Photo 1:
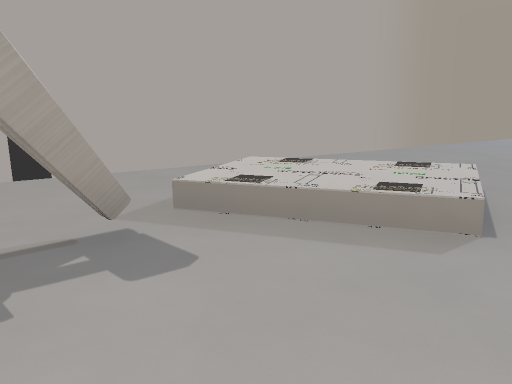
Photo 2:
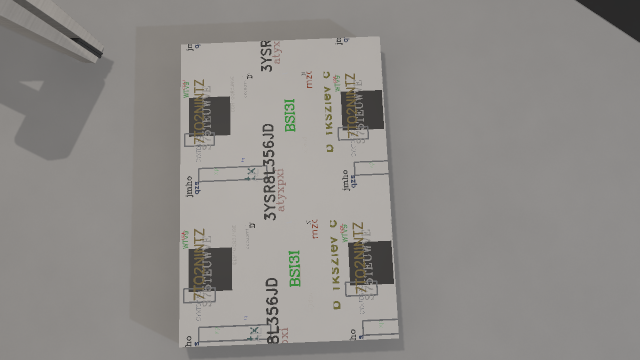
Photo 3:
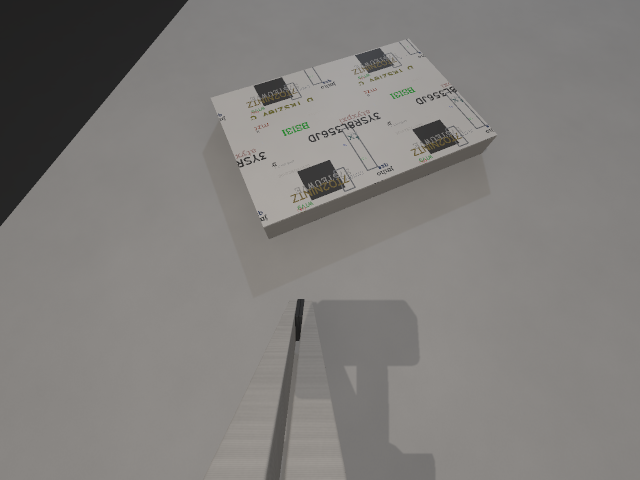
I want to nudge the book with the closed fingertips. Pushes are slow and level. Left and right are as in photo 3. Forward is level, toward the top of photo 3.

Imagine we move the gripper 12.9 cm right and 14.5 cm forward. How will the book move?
It slides, and turns counterclockwise by about 15° (seen from above).
